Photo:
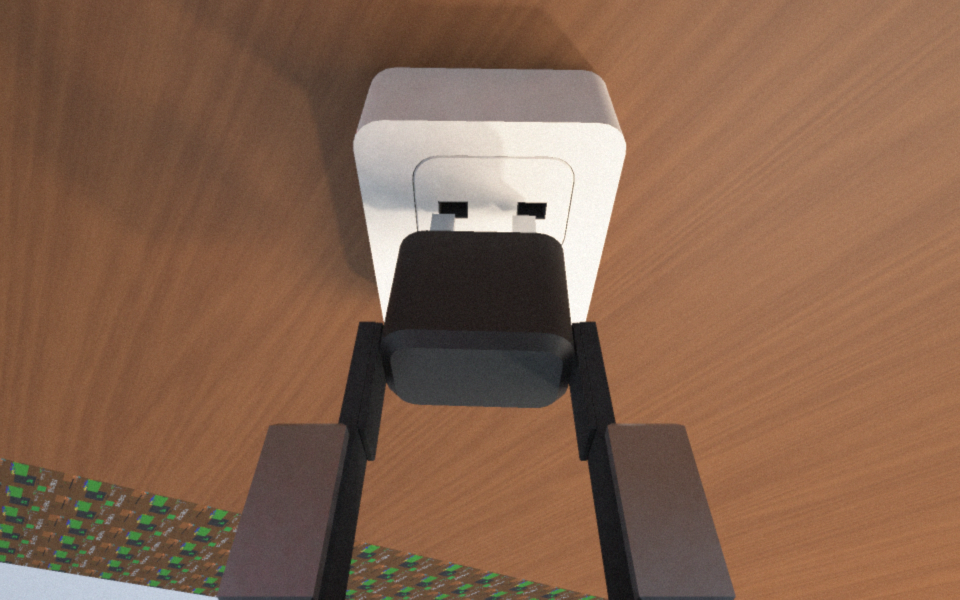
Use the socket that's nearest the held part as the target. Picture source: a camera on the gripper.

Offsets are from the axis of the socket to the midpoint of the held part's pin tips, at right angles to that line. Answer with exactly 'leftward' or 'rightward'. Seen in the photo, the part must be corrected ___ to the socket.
rightward
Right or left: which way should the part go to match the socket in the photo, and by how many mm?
Right, 2.5 mm
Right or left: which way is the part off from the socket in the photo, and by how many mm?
Left, 2.5 mm
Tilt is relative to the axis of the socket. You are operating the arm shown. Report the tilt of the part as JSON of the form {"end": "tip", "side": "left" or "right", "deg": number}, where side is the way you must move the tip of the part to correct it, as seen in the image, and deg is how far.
{"end": "tip", "side": "left", "deg": 2}
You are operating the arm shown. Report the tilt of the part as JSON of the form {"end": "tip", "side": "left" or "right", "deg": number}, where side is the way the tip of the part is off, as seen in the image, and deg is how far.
{"end": "tip", "side": "right", "deg": 2}
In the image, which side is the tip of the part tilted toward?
Right
